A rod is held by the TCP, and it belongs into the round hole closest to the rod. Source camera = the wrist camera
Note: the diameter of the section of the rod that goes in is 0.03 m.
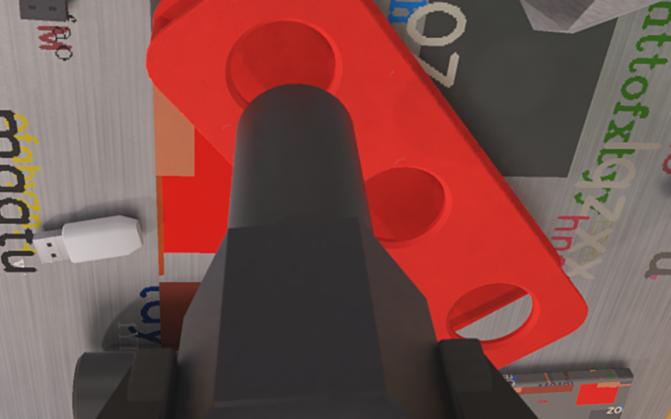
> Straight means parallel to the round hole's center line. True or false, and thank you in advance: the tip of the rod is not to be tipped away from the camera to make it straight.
True
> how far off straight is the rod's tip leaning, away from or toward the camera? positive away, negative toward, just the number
+3°
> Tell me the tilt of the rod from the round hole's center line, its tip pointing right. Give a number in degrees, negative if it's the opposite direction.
+3
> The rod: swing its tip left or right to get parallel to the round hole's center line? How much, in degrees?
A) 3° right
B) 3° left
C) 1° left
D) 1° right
B
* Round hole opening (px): [283, 72]
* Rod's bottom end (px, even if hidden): [294, 133]
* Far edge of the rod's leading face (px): [301, 175]
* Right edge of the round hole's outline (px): [336, 63]
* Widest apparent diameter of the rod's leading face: 102 px
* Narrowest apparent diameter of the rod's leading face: 88 px
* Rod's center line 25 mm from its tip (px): [297, 186]
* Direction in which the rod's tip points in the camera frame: [0.03, -0.50, 0.87]
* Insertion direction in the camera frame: [-0.03, -0.53, 0.85]
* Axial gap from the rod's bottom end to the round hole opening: 34.2 mm
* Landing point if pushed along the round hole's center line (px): [285, 72]
